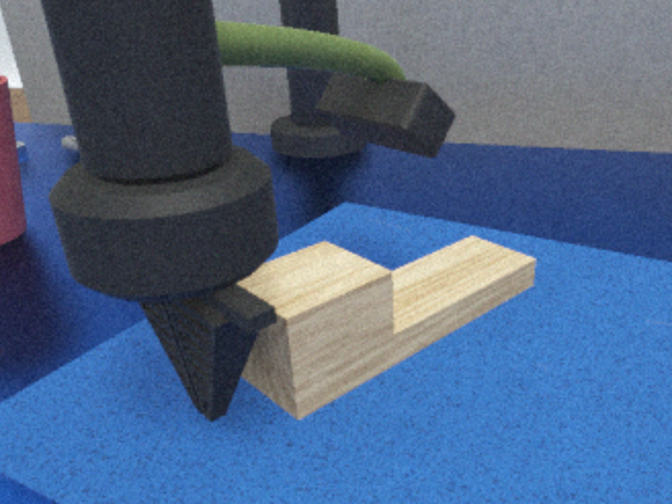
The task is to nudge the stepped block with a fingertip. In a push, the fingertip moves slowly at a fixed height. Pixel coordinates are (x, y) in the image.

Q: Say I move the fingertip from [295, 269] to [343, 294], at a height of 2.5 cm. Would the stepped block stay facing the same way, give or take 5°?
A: No.

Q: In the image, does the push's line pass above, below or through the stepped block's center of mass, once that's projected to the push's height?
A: Below it

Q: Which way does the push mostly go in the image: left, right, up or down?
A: right
